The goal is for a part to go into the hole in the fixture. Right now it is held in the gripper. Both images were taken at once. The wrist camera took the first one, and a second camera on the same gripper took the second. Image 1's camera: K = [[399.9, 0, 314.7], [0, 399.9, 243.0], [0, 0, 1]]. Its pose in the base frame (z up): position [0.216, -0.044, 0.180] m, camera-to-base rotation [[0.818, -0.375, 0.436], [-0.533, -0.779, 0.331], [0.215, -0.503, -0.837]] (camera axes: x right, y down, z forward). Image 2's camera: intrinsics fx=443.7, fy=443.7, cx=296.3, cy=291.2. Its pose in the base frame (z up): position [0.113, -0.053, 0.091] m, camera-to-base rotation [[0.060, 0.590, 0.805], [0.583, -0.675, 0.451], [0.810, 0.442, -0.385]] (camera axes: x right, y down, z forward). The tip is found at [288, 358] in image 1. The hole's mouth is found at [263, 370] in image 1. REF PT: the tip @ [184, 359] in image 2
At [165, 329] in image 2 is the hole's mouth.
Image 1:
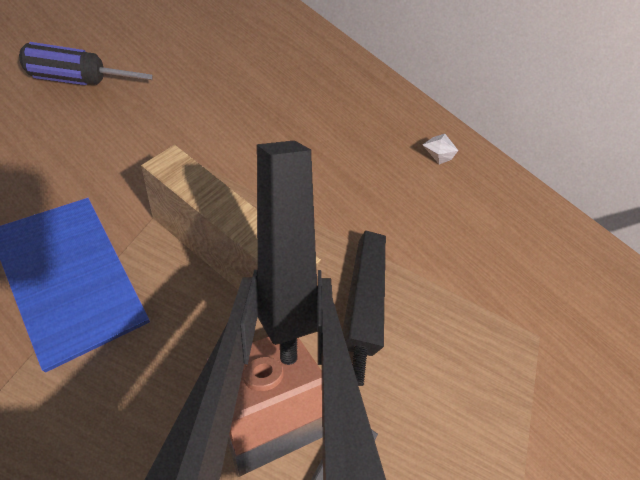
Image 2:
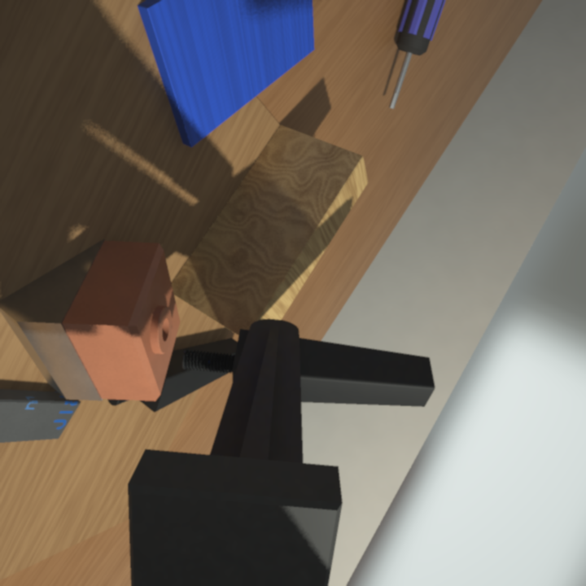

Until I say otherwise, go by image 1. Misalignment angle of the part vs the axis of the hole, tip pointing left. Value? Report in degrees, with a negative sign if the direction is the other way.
+3
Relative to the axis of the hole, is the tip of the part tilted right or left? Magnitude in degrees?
left, 3 degrees
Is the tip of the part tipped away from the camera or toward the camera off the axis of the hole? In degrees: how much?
away, 1 degree
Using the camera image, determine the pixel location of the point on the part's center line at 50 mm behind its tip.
[286, 263]
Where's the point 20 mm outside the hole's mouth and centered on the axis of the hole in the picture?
[258, 336]
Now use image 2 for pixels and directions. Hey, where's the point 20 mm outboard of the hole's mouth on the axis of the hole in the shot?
[218, 332]
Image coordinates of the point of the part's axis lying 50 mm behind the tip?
[311, 371]
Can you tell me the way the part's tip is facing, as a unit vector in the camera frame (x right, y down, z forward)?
[-0.99, -0.10, -0.02]
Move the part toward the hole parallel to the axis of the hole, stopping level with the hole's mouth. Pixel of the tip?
[167, 358]
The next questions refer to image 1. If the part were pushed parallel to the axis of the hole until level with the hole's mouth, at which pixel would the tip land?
[289, 369]
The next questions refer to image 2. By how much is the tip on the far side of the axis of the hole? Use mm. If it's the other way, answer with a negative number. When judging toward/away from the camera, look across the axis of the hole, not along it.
+5.6
